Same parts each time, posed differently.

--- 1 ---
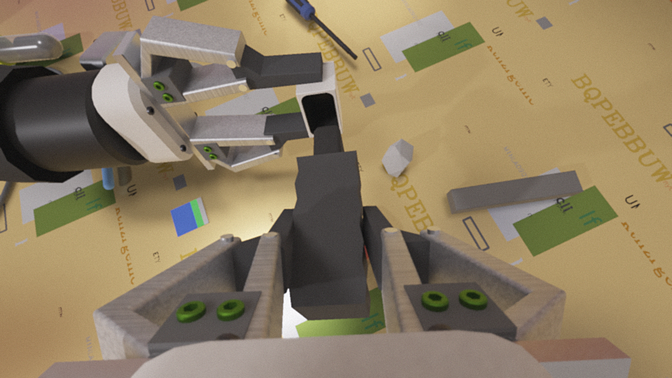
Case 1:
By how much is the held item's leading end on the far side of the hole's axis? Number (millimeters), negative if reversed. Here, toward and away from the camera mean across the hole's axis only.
4

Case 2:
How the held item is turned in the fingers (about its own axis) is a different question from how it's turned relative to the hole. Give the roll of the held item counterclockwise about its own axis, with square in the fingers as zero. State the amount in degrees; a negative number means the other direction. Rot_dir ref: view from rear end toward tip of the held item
8.4

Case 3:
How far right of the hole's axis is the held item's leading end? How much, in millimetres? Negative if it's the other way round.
5

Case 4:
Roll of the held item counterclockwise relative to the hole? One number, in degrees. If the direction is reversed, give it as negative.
0.6

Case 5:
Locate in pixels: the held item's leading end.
(330, 141)

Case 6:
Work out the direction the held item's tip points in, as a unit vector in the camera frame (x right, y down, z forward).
[-0.02, -0.84, 0.54]

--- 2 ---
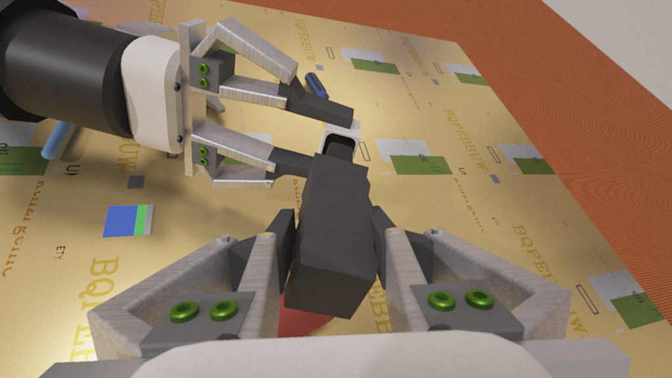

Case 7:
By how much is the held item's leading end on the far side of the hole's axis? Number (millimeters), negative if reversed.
0

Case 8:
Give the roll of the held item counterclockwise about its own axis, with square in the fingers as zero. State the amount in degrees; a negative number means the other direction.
-18.1

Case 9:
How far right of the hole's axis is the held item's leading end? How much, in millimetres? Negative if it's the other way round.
0

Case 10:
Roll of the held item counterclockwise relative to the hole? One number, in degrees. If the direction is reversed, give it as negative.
-2.5

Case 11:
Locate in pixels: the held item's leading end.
(335, 161)

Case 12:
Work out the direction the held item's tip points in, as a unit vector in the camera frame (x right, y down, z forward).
[0.03, -0.62, 0.79]

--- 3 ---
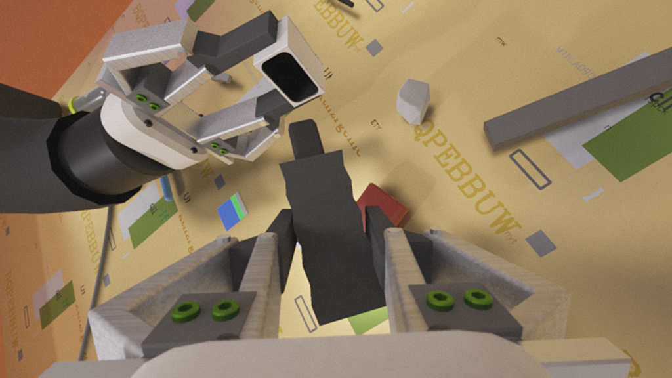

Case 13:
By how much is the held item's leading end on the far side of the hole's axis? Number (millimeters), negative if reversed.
12

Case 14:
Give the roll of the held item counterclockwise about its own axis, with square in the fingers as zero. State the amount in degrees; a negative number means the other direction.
-1.4

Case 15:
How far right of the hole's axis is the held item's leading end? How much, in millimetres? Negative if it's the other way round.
6

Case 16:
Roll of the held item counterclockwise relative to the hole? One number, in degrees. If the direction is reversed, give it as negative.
-28.9

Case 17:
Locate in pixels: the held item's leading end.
(302, 133)

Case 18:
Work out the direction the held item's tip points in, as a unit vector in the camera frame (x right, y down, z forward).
[-0.26, -0.91, 0.31]

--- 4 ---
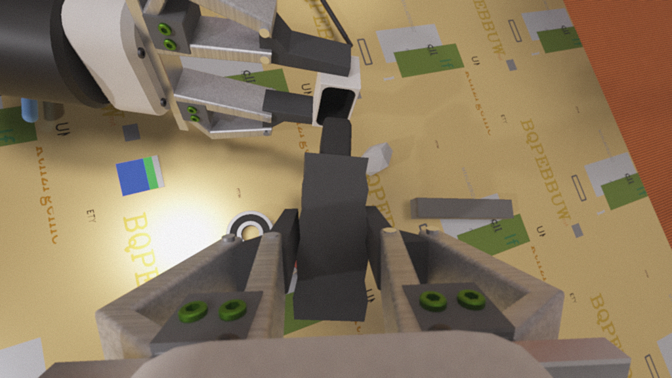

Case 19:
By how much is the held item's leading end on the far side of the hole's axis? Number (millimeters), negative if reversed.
-5

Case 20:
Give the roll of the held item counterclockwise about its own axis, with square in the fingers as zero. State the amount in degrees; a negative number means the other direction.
-6.3

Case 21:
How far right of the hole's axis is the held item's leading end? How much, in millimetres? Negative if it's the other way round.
0

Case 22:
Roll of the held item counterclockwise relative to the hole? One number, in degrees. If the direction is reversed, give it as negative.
3.8

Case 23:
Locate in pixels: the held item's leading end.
(335, 130)

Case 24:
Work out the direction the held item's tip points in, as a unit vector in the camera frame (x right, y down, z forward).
[0.04, -0.95, 0.32]

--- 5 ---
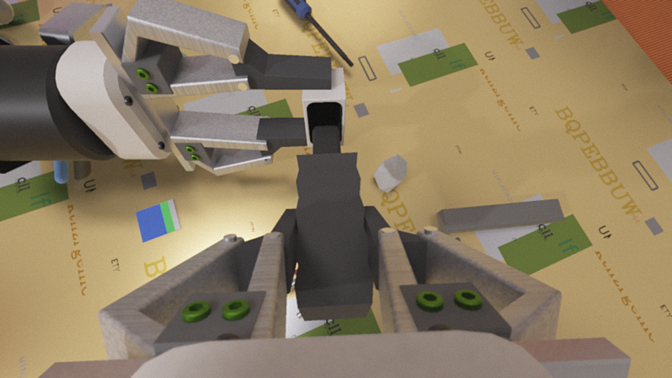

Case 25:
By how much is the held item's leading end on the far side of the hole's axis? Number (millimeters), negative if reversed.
10

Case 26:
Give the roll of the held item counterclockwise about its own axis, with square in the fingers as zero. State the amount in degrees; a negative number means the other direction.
0.0

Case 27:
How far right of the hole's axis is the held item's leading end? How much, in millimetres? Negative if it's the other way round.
0

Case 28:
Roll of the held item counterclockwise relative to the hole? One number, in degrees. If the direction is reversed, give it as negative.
0.0

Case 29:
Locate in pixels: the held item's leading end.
(326, 141)

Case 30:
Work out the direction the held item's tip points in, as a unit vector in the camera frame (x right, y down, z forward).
[-0.06, -0.84, 0.54]

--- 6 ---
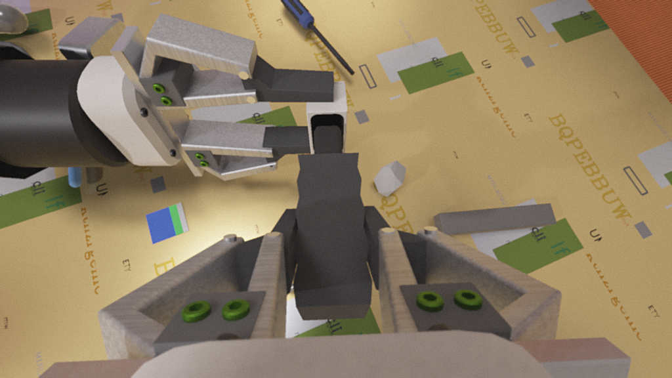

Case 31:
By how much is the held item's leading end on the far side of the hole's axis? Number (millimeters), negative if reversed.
0

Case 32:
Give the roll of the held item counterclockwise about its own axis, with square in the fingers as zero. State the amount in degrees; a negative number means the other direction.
0.0

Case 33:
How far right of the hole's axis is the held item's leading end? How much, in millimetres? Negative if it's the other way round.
0

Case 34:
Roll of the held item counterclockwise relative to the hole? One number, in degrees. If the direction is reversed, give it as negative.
0.0

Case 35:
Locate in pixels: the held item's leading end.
(327, 141)

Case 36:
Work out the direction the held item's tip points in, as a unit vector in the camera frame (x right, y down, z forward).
[-0.04, -0.84, 0.54]

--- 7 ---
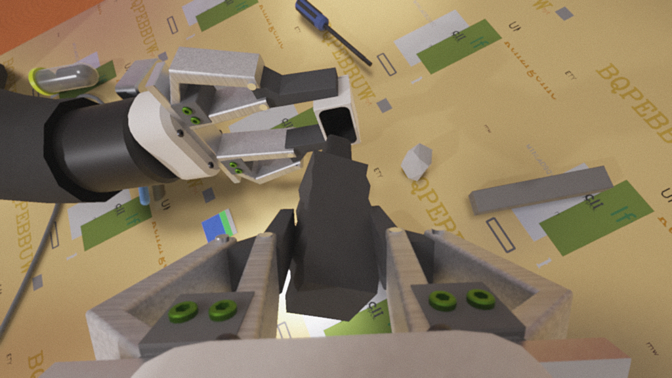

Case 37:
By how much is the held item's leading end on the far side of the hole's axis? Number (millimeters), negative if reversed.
5

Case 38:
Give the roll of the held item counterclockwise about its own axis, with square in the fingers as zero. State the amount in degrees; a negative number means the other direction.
-19.9

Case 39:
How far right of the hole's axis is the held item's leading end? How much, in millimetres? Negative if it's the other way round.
-5

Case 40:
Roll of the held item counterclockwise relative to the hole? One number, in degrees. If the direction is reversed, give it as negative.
-32.4

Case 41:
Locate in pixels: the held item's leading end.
(332, 152)

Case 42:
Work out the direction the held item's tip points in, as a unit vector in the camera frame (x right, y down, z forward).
[0.01, -0.72, 0.70]

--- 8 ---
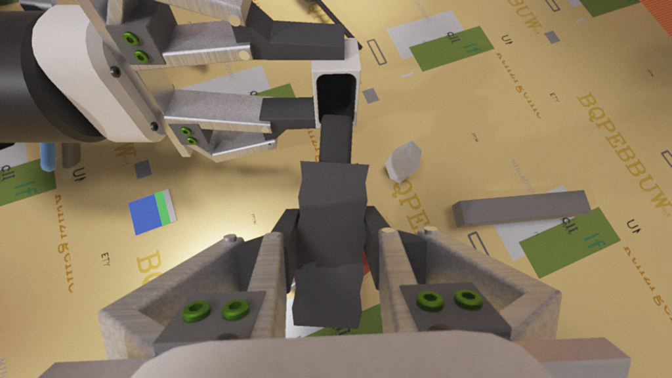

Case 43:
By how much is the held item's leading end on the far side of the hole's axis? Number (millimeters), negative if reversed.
5

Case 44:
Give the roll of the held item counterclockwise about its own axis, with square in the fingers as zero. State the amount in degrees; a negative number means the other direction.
0.5

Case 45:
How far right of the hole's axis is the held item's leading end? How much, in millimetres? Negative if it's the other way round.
0

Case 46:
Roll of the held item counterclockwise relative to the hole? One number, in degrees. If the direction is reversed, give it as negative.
-0.9

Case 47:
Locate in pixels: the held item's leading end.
(336, 122)

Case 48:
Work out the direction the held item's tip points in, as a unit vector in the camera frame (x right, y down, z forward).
[0.05, -1.00, 0.03]
